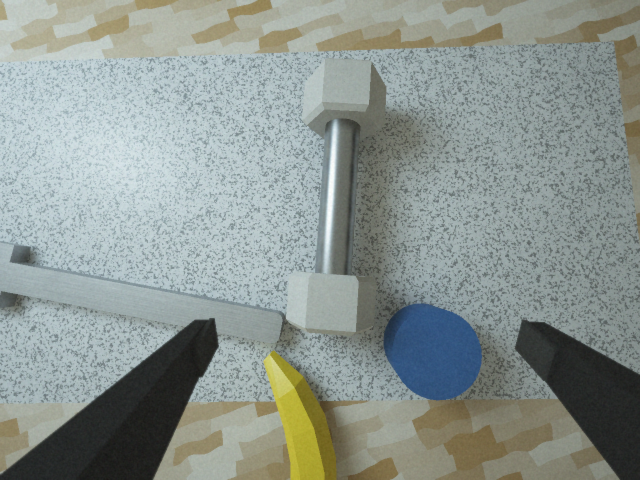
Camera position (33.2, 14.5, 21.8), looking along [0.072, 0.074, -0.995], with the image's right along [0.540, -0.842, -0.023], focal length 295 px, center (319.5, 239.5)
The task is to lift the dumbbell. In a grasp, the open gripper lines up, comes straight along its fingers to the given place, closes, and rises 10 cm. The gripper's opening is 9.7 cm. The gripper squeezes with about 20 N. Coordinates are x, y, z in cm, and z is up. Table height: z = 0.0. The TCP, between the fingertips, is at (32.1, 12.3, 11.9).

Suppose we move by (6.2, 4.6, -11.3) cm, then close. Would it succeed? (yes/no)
yes

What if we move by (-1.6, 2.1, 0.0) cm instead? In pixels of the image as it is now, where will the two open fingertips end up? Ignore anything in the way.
(139, 337) and (436, 340)

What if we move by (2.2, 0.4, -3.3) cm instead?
(266, 267) and (485, 268)

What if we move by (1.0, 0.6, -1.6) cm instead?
(234, 293) and (490, 294)
